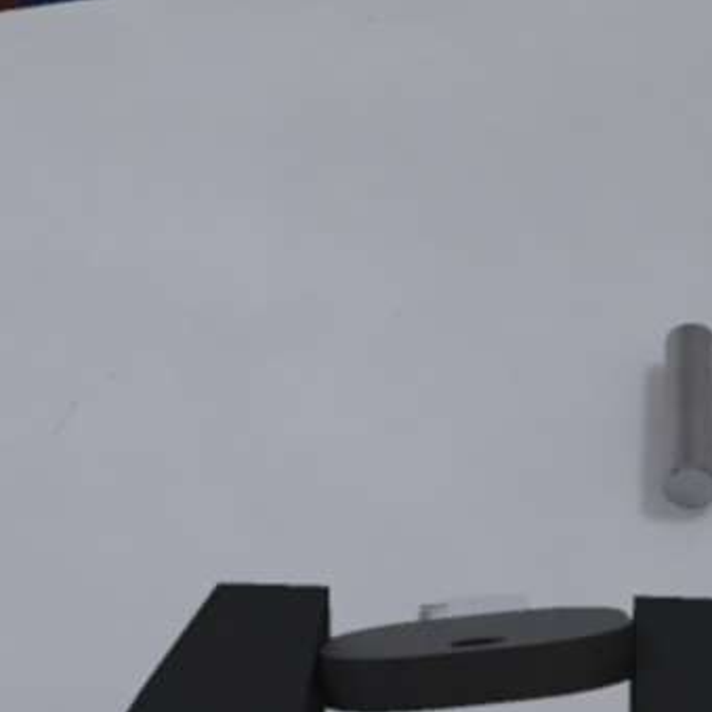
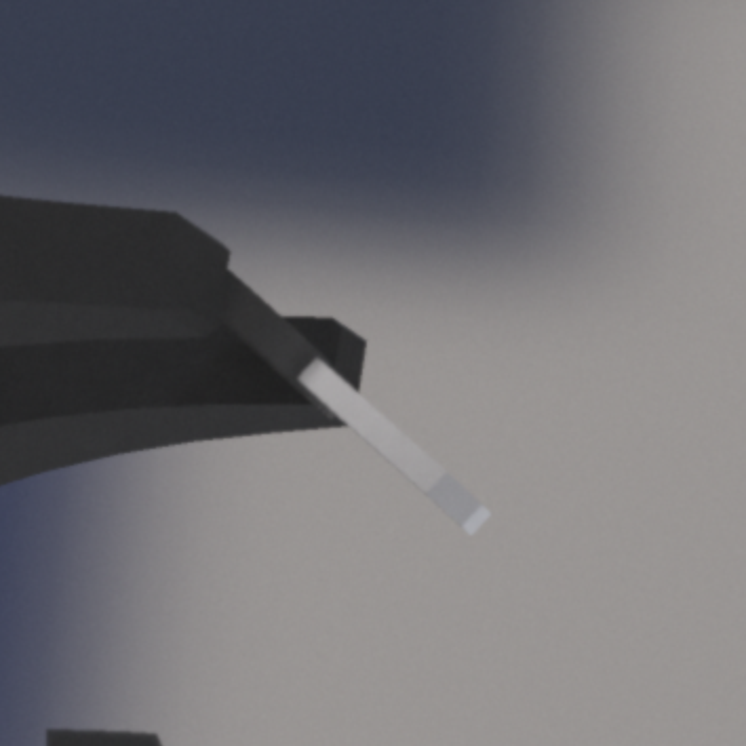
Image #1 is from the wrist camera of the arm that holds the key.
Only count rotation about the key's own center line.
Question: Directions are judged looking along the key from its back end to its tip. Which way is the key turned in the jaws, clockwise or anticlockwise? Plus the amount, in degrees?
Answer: anticlockwise, 7°

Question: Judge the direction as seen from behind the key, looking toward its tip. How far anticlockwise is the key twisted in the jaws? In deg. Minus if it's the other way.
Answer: +7

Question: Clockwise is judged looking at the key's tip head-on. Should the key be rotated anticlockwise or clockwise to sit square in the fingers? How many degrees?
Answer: anticlockwise, 7°

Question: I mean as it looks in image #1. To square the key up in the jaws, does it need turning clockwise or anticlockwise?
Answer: clockwise
